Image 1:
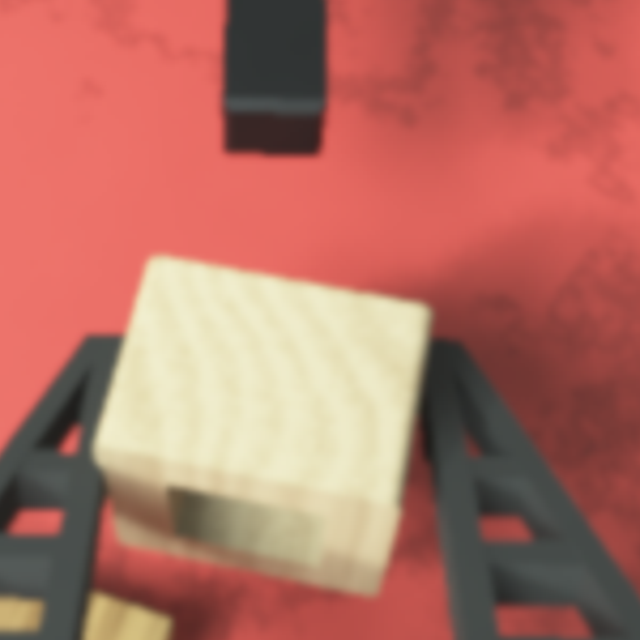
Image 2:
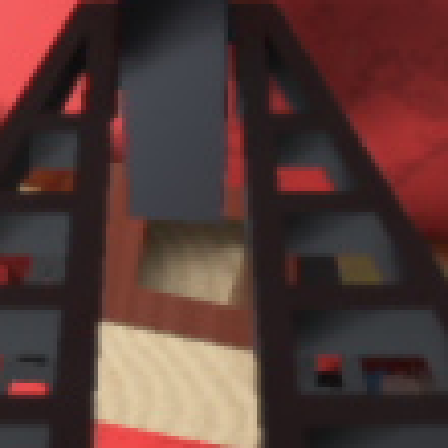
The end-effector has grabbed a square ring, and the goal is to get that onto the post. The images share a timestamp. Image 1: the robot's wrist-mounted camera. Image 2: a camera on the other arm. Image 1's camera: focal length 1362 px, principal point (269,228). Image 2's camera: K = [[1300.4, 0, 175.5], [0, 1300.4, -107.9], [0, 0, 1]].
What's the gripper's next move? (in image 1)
Tilt the square ring's back end 11° right and 4° to the far side, pivoting on its leading end. Shift the square ring 2 mm left and 7 mm to the near side. Then push it straight on.
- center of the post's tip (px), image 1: (273,135)
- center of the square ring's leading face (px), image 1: (287,343)
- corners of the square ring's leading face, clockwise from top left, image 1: (149,252), (434,305), (406,421), (165,374)
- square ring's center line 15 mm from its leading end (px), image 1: (258,471)
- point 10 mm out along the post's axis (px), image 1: (272,214)
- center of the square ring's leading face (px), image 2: (196,253)
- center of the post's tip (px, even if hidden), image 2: (177,188)
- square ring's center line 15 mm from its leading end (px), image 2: (176,321)
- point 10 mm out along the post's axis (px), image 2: (178,239)
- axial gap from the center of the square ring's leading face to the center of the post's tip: 22 mm
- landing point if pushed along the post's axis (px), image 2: (196,146)
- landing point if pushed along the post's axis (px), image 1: (288,168)
